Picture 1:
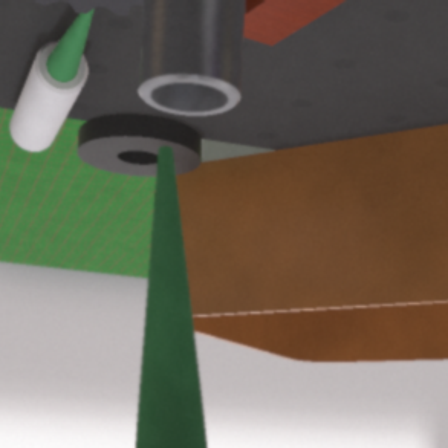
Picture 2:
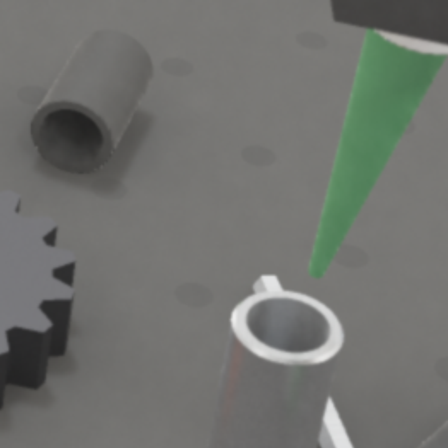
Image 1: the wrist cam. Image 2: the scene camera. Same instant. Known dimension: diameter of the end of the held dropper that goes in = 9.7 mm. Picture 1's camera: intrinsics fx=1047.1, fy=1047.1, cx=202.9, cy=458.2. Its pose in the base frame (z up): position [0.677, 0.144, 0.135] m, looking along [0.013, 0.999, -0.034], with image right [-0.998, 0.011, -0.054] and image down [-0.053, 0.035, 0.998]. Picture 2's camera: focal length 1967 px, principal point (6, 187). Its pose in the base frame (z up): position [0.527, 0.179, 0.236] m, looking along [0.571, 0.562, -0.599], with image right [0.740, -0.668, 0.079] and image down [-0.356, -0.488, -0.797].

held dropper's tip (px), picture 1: (165, 149)
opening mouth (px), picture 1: (189, 98)
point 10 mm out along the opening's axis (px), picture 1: (185, 171)
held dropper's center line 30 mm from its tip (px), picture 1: (169, 365)
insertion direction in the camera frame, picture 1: [0.05, -1.00, 0.03]
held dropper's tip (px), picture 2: (316, 272)
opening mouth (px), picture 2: (288, 324)
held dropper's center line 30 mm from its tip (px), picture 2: (384, 97)
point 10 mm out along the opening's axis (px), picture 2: (302, 261)
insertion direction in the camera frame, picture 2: [-0.08, 0.80, 0.60]
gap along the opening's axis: 7.3 mm
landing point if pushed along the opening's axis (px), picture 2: (305, 317)
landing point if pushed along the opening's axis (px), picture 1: (168, 95)

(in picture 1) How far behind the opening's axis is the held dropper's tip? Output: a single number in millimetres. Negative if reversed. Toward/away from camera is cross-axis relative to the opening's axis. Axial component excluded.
-0.3

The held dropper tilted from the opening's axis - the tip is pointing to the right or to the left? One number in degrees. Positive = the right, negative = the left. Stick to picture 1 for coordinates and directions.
-4.0

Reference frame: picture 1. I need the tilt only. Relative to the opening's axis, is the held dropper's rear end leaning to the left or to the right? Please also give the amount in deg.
right, 4.0 degrees

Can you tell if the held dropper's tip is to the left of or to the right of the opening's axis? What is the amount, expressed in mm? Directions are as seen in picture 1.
left, 2.8 mm

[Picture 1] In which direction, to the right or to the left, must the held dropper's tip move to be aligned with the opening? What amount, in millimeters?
right, 2.8 mm

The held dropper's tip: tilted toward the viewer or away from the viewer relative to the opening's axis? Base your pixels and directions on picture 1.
away

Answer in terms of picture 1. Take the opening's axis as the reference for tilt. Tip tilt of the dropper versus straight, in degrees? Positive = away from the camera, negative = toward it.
+10.3°
